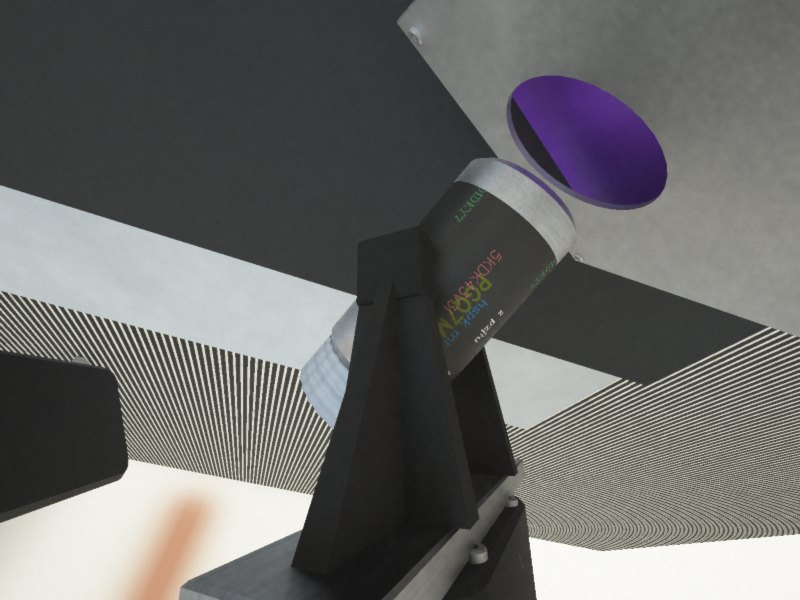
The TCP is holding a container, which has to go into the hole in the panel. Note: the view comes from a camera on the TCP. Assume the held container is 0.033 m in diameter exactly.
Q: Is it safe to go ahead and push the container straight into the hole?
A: Yes. It's lined up and straight, so push it straight in.
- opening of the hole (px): (575, 151)
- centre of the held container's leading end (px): (524, 200)
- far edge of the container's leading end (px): (512, 214)
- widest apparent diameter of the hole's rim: 180 px
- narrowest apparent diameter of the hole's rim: 107 px
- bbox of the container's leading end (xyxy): [479, 158, 574, 237]
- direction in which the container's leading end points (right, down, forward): [0.65, -0.76, -0.09]
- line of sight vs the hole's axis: 61°
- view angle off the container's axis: 70°
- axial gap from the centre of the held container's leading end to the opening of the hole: 15.3 mm
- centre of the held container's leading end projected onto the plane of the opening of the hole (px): (566, 151)
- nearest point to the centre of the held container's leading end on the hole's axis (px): (532, 201)
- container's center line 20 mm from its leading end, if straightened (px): (471, 260)
